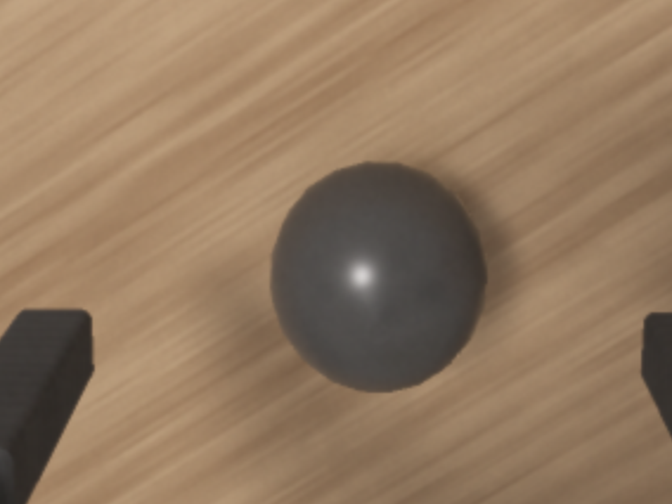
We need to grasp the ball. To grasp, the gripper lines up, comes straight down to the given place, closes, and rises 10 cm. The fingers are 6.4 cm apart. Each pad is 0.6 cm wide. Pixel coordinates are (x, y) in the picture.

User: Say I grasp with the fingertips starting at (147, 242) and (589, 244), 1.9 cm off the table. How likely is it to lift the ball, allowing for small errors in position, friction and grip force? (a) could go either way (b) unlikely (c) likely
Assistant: a
